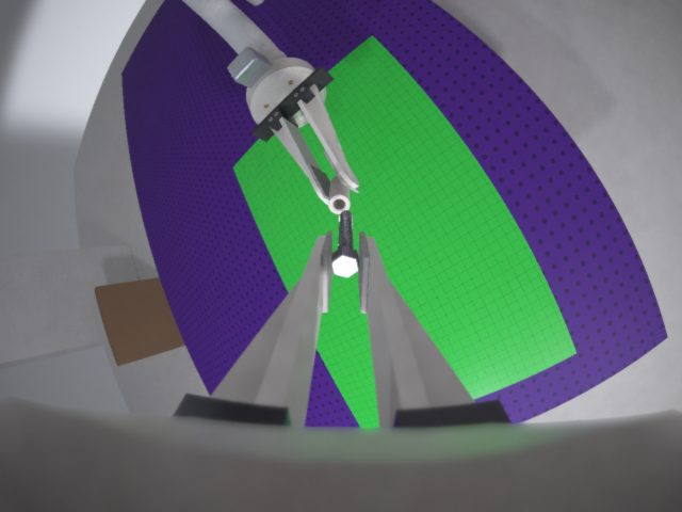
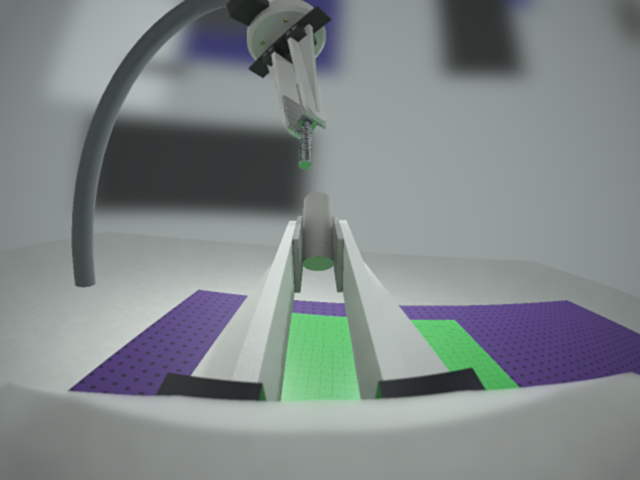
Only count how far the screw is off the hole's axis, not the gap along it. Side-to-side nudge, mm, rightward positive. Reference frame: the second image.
7.7 mm
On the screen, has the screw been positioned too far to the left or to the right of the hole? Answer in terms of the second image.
It has been positioned too far to the left.
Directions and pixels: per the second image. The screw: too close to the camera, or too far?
Too close
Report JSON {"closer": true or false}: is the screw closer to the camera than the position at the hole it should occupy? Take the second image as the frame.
{"closer": true}
